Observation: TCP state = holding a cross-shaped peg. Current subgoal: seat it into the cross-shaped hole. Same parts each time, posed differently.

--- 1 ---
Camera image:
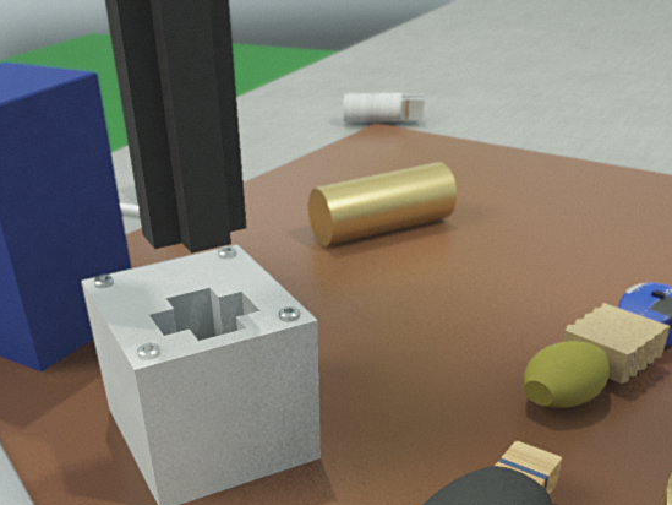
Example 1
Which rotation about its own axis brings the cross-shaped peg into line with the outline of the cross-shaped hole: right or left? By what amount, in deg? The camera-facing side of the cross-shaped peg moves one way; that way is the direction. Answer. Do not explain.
0°

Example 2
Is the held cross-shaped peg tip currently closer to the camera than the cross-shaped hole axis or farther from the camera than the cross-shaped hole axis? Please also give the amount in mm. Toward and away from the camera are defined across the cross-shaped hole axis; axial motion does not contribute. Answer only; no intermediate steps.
0 mm

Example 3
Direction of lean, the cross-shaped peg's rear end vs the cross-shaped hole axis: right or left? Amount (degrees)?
0°

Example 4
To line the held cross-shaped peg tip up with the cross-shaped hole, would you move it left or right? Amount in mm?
0 mm

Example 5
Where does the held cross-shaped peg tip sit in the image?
(194, 231)

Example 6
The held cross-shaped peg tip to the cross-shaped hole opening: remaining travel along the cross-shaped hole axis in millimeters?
23 mm

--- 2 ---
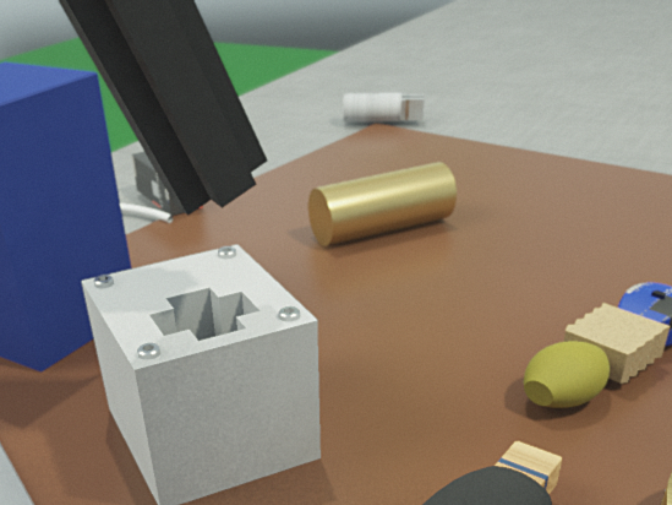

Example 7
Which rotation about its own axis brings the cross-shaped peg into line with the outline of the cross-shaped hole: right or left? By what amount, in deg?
1° left

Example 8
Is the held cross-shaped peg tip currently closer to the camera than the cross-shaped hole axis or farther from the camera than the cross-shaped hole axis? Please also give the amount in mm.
7 mm farther

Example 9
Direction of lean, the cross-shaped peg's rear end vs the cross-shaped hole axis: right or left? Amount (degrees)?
21° left

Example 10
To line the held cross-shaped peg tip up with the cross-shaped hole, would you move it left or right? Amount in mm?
8 mm left

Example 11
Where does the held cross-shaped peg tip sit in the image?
(220, 182)

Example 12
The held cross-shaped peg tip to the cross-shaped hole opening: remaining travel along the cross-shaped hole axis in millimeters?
32 mm

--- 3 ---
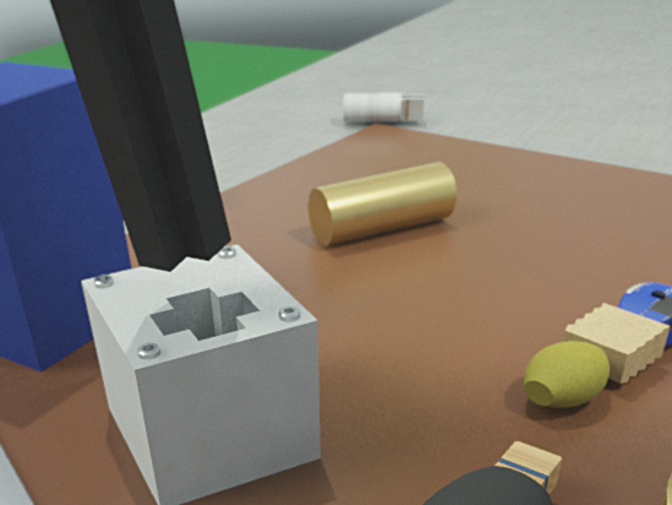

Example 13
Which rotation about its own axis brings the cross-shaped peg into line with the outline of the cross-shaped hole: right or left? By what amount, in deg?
33° left

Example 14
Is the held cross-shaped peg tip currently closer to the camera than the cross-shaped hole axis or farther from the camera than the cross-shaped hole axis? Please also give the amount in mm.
4 mm farther

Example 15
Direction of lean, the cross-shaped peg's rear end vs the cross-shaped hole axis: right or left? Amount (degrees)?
8° left

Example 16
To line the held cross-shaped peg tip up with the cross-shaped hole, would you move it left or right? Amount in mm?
3 mm right

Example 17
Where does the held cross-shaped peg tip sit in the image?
(182, 244)

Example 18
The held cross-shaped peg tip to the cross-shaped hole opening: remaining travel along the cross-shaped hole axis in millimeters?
18 mm

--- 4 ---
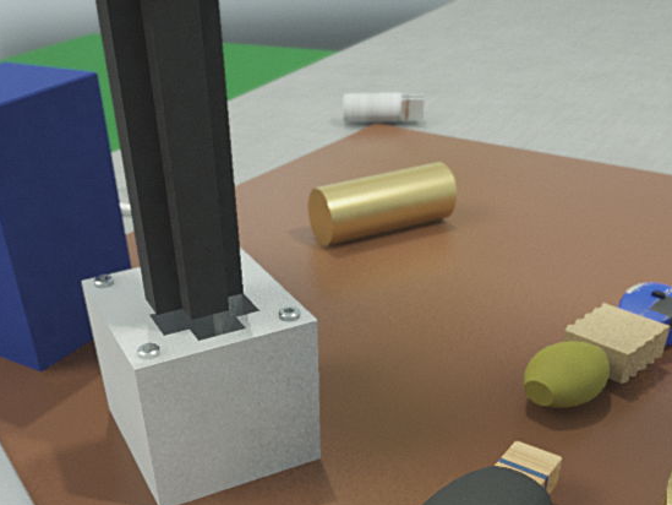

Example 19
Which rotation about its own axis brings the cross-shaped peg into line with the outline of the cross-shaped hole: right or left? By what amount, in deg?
0°

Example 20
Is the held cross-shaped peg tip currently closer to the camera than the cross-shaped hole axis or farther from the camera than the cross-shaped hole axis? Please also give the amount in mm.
1 mm farther

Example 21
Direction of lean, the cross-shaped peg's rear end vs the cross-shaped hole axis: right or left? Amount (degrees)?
0°

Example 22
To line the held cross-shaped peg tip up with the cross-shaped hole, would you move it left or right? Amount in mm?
2 mm right

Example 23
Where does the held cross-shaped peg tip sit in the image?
(194, 296)

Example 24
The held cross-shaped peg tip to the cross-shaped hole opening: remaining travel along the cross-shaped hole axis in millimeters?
5 mm

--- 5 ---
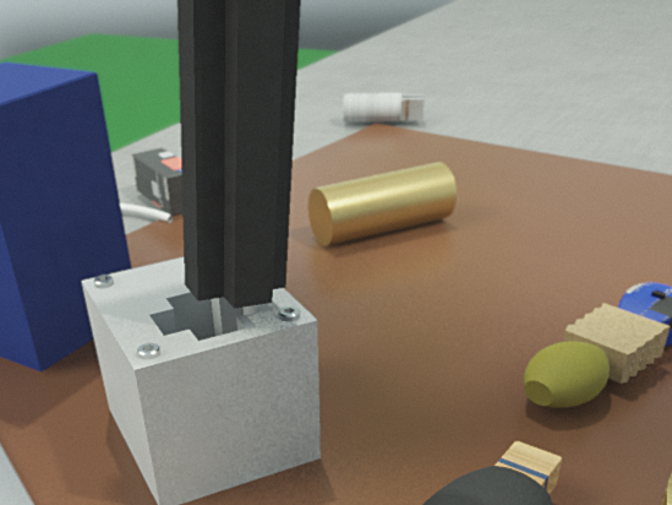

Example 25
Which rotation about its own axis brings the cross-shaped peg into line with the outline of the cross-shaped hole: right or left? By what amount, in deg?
0°

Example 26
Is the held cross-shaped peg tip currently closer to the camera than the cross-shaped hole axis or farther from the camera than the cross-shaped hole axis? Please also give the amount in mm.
3 mm closer

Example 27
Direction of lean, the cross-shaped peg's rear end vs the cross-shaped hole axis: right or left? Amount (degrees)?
6° right

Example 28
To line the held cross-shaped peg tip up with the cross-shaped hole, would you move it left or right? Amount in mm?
9 mm left

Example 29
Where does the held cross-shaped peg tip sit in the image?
(235, 286)

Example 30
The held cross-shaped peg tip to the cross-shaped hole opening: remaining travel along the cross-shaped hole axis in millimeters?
8 mm

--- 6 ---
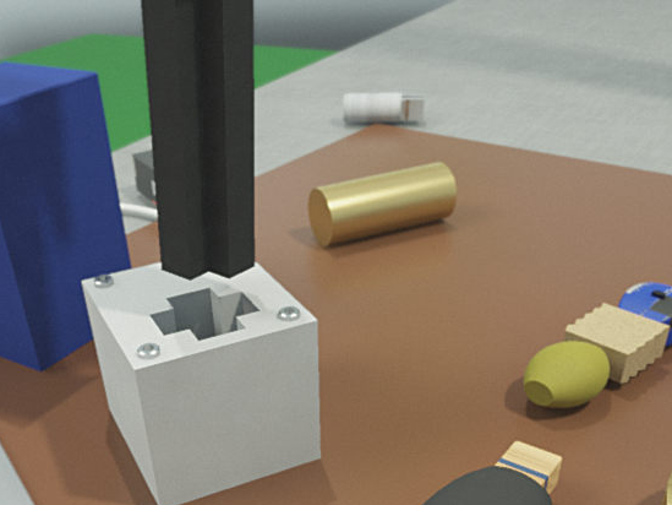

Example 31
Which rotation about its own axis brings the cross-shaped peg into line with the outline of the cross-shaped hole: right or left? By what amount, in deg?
27° left

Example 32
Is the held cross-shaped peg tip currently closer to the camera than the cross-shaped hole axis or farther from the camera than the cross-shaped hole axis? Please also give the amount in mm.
6 mm farther

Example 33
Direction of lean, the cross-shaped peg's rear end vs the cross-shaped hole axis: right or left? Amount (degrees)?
4° right

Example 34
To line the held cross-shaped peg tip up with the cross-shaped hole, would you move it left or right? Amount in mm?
2 mm left

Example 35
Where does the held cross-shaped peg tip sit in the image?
(207, 260)

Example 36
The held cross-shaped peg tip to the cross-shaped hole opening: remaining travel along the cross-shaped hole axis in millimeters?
12 mm

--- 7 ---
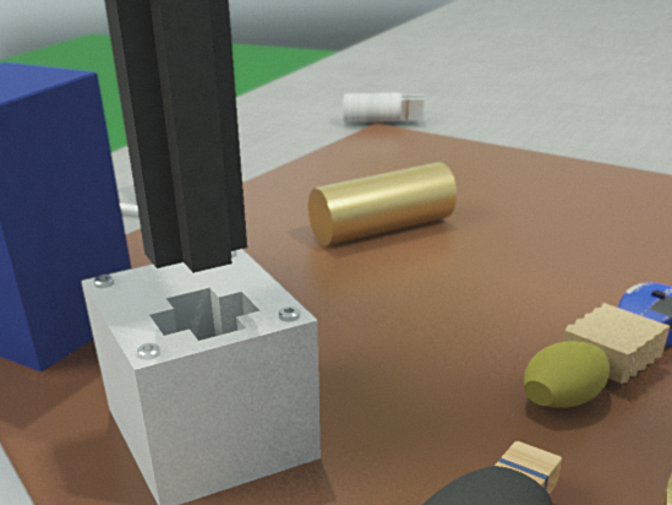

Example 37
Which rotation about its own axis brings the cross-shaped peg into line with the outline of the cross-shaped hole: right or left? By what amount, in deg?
0°

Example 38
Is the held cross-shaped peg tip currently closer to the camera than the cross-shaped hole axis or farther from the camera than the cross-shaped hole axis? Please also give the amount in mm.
1 mm closer

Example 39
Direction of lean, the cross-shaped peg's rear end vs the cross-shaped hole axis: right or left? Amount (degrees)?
0°

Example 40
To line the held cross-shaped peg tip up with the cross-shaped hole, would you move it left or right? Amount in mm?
0 mm

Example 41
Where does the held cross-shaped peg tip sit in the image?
(196, 250)

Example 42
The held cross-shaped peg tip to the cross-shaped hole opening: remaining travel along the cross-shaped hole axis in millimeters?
18 mm

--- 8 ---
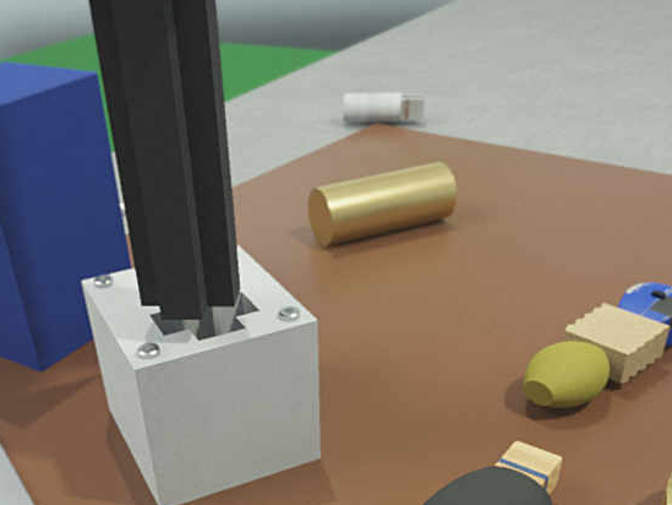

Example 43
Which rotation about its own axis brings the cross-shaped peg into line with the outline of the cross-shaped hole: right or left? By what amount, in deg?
31° right

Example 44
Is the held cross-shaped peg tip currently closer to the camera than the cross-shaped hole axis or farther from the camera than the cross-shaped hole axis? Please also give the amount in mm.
4 mm closer

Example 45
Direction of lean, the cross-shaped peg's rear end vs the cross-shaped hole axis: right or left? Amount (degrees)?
0°

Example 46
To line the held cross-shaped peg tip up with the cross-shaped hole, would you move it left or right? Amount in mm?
3 mm right

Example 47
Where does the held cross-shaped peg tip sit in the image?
(191, 297)

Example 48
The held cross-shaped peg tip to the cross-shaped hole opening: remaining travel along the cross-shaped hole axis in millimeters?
7 mm
